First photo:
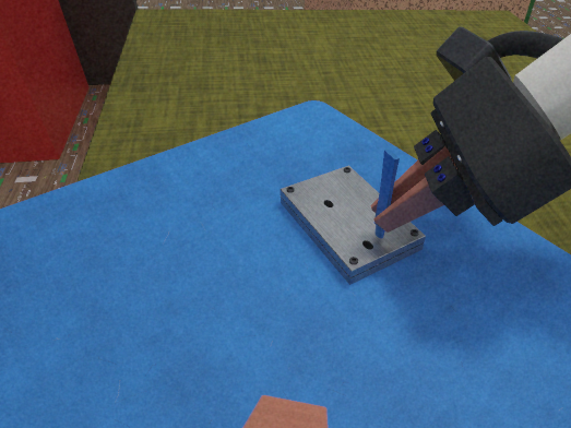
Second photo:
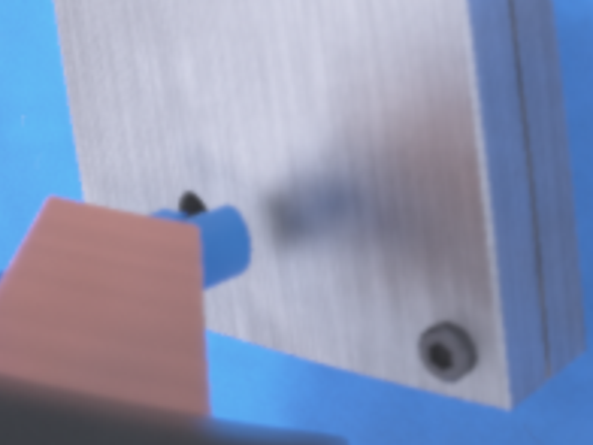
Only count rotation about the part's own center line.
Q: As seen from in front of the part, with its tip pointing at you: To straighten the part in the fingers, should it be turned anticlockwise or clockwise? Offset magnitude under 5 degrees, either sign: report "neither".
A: anticlockwise
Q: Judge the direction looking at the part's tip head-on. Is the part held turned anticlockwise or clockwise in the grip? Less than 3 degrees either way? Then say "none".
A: clockwise
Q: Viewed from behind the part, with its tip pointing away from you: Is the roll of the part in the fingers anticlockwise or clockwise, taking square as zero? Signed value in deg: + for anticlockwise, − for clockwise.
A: 25.0
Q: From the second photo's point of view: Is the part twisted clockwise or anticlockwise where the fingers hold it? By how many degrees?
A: 25.0 degrees anticlockwise
